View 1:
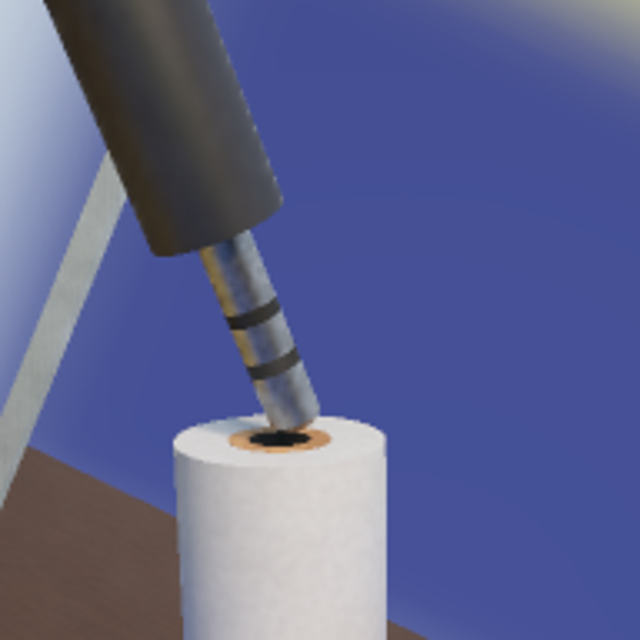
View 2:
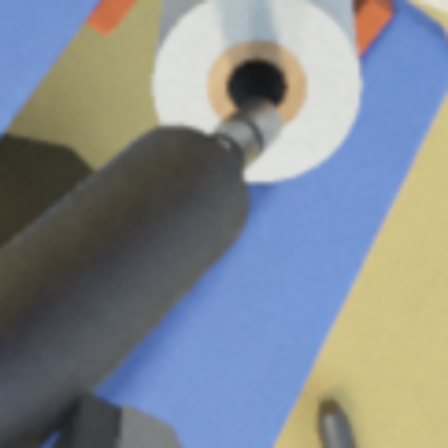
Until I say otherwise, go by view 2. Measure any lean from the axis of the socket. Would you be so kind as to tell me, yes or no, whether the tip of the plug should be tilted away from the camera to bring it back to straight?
No

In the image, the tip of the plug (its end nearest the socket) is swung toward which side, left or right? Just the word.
right

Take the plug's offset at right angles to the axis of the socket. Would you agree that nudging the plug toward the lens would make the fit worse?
No

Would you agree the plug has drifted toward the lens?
No
